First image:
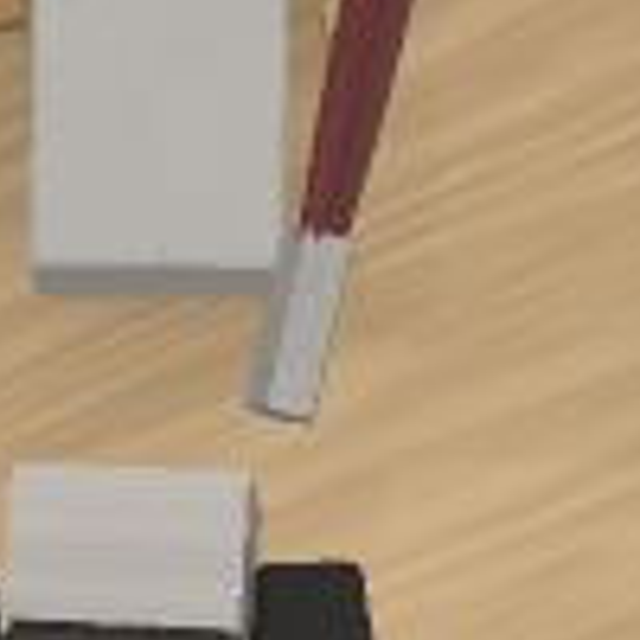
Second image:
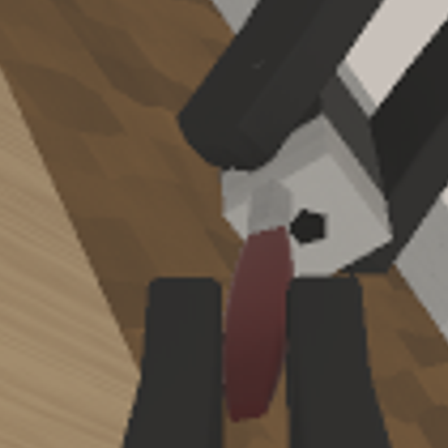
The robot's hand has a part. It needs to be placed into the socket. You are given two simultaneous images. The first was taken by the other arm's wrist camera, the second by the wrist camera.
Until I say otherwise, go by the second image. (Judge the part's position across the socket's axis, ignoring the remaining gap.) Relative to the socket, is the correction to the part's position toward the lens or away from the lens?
Away from the lens
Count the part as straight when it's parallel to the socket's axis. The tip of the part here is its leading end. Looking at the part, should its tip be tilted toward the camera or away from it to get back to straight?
toward
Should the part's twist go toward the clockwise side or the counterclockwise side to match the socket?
counterclockwise
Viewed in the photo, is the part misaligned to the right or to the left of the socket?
Left
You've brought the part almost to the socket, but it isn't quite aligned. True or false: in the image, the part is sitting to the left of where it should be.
True
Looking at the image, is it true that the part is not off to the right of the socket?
Yes
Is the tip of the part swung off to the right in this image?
Yes.
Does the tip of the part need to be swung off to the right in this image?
No.
